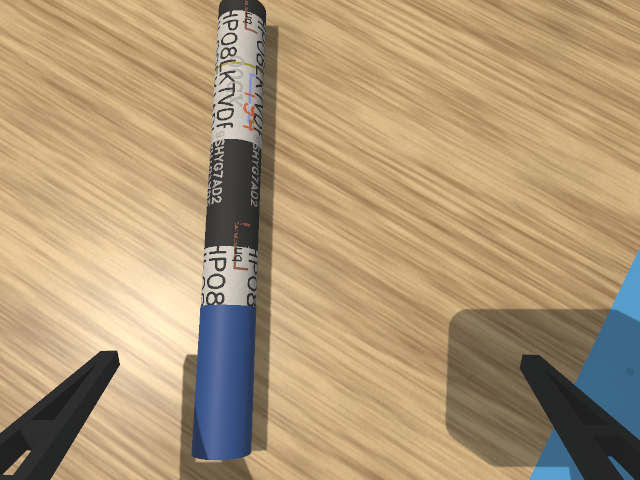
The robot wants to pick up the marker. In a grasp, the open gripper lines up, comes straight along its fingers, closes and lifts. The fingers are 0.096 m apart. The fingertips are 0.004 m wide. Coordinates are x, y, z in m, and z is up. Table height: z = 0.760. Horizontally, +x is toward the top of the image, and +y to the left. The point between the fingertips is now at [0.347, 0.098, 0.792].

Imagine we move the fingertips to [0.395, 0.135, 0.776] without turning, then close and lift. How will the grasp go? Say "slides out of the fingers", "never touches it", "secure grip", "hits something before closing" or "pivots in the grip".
slides out of the fingers

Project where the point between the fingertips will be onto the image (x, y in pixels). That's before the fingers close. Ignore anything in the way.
[192, 191]
